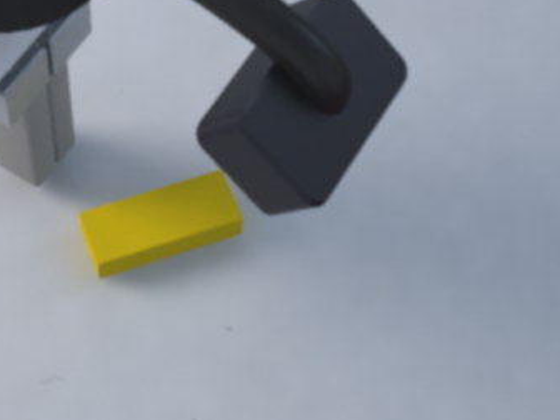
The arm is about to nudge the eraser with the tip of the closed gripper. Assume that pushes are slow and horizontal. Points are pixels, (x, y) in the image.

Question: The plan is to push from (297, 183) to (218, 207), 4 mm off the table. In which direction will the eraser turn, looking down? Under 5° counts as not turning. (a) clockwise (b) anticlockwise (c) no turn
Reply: c
